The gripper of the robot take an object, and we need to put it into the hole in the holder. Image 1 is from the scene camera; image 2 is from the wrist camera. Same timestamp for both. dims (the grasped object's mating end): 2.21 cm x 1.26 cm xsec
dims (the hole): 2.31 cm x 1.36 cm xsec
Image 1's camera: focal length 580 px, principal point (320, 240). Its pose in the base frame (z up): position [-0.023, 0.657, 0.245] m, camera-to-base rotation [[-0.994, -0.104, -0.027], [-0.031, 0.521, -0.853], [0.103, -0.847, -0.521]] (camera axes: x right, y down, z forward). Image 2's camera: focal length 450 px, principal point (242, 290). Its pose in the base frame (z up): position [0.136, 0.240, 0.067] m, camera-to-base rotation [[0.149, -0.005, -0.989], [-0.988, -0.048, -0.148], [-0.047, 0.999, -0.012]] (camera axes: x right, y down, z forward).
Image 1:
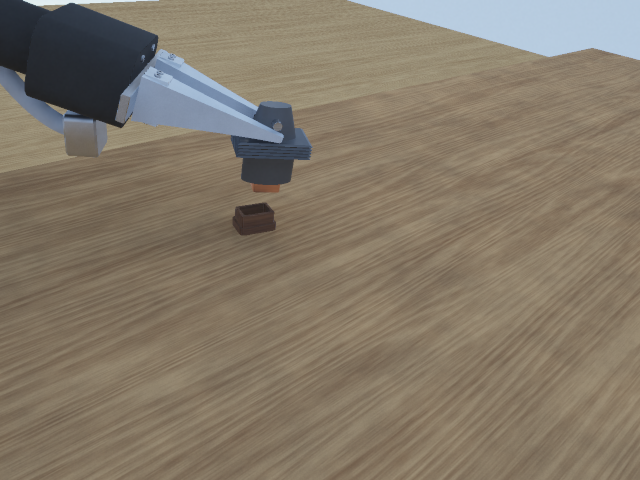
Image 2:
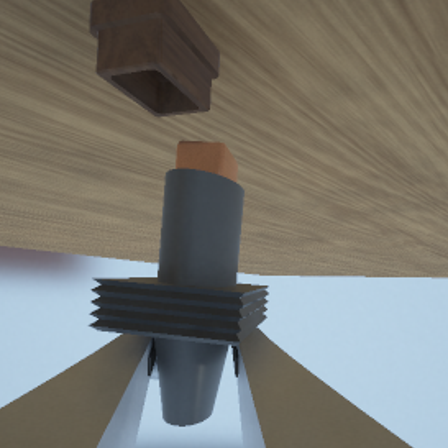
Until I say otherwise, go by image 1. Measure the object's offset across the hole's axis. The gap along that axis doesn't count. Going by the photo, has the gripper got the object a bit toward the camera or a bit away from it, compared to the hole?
A bit away from the camera, 14 mm.

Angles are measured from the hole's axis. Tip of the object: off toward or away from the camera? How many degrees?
Away, 2°

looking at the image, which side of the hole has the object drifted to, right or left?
right

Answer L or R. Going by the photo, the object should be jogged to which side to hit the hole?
L

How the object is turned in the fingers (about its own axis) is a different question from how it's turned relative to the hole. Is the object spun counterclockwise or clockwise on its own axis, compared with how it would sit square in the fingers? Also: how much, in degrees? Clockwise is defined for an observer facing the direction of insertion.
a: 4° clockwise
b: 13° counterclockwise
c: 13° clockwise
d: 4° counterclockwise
b

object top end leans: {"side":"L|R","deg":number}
{"side":"R","deg":4}

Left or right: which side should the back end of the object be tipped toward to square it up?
Left

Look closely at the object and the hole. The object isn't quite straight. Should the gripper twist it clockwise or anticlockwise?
anticlockwise
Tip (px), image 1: (264, 188)
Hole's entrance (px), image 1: (254, 209)
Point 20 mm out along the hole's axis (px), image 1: (256, 187)
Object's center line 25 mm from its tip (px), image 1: (268, 161)
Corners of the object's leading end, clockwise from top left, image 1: (250, 184), (275, 185), (278, 192), (253, 192)
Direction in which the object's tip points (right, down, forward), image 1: [-0.17, 0.82, 0.54]
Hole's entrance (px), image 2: (157, 94)
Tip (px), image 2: (210, 152)
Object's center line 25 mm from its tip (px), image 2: (202, 243)
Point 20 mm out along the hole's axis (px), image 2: (153, 171)
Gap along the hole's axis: 12 mm
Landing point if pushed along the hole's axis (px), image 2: (212, 109)
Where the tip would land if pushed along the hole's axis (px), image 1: (264, 201)

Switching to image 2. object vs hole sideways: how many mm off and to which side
15 mm, right

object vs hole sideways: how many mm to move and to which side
15 mm, left
